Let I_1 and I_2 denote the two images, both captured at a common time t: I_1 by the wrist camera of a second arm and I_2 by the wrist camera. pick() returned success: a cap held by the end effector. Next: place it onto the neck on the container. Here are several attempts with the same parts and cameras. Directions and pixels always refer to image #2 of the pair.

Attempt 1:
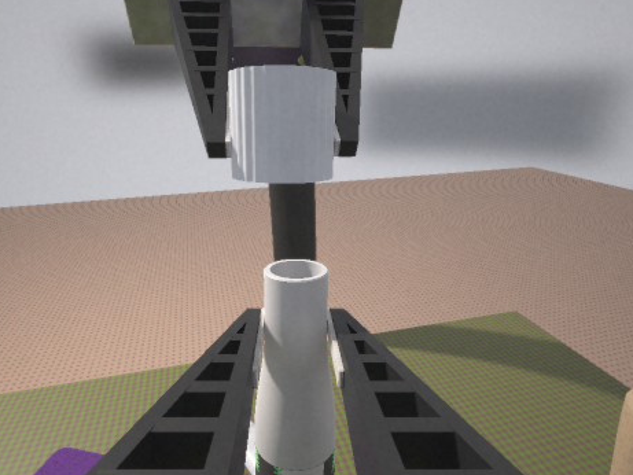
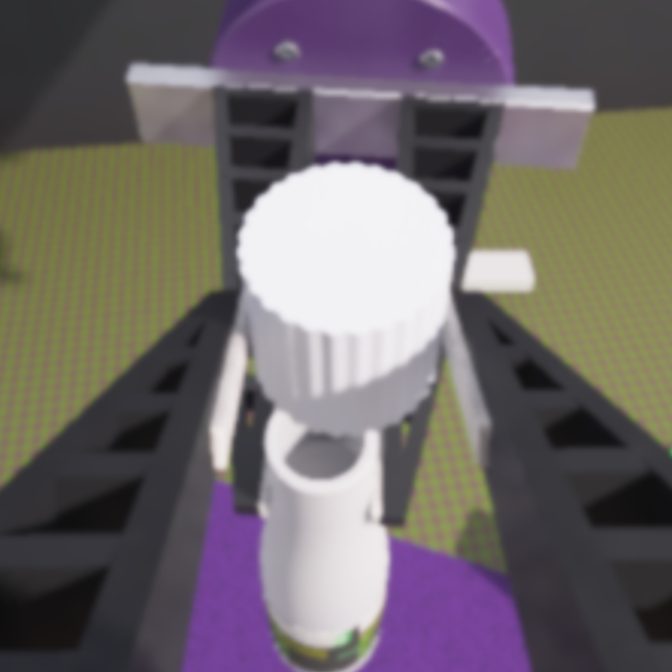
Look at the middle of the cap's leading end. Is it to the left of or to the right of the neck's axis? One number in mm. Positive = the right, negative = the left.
3.8
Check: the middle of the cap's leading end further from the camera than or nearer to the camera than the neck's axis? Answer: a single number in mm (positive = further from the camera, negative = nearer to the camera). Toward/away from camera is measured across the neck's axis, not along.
0.3
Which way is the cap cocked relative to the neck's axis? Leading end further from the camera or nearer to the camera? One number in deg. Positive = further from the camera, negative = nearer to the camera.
0.5
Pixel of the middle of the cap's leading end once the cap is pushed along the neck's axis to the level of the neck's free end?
[344, 435]

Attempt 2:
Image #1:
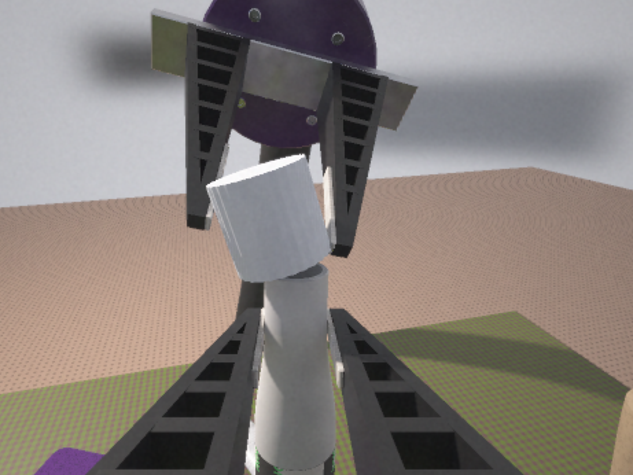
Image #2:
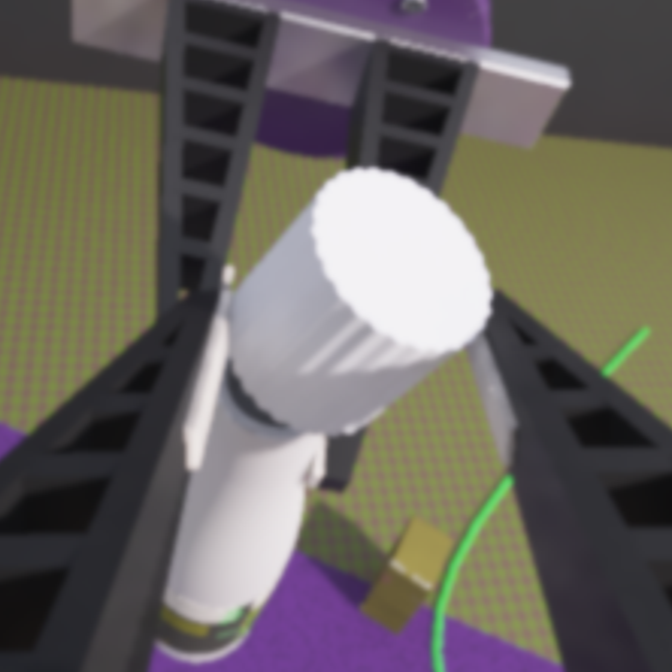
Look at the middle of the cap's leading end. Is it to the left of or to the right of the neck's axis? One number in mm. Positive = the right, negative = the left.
2.5
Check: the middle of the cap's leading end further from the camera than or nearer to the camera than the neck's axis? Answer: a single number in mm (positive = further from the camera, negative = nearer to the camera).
4.0
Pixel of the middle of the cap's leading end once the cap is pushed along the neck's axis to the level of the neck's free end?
[302, 361]

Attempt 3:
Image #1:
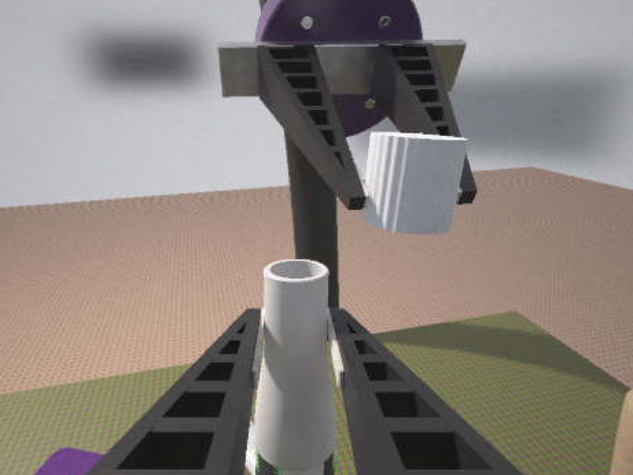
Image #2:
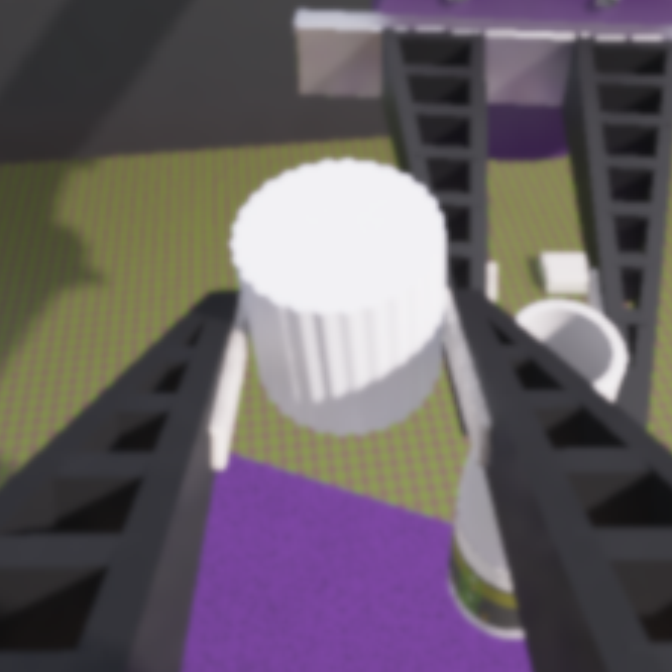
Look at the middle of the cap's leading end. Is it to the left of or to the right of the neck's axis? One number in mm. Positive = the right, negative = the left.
-31.2
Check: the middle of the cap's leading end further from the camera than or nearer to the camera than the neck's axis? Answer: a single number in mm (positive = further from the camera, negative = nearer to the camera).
-14.8
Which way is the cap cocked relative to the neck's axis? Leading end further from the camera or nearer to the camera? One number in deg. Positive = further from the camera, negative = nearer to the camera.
-2.3
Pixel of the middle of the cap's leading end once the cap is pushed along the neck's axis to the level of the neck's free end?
[351, 395]
